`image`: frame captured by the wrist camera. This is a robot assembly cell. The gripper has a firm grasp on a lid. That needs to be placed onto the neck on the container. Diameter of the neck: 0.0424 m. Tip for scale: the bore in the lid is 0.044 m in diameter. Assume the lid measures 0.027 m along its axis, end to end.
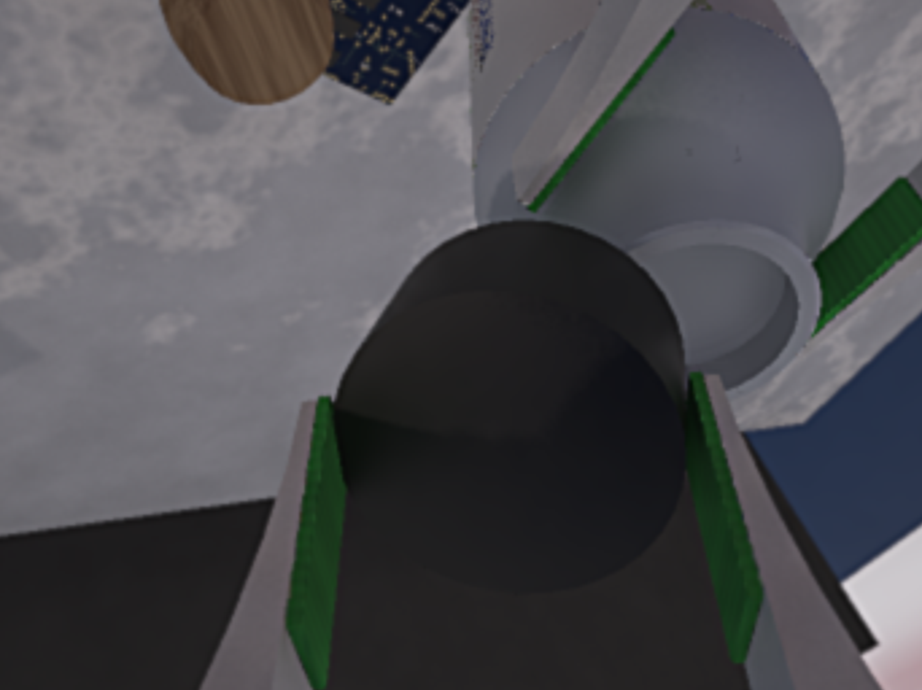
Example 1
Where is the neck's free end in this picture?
(693, 328)
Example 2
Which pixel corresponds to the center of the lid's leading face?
(531, 363)
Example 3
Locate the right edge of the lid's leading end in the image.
(683, 345)
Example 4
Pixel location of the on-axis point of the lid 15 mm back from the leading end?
(517, 411)
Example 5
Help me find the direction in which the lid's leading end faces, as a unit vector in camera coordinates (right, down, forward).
[0.16, -0.48, 0.86]
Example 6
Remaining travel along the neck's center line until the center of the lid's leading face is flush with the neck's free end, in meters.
0.0082 m
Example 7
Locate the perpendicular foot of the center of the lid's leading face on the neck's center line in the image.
(703, 362)
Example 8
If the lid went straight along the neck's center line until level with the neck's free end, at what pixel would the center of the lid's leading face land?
(528, 329)
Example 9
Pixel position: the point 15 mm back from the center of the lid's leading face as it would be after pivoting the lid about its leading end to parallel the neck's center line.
(538, 434)
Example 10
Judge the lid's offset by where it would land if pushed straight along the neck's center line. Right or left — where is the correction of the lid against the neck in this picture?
Right
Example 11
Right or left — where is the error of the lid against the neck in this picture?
Left
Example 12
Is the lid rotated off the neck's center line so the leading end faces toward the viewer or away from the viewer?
away
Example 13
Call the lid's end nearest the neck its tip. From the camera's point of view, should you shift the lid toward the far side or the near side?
The far side
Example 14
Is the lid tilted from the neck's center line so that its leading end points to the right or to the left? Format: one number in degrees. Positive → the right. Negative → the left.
8
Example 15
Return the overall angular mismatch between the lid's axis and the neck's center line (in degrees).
20
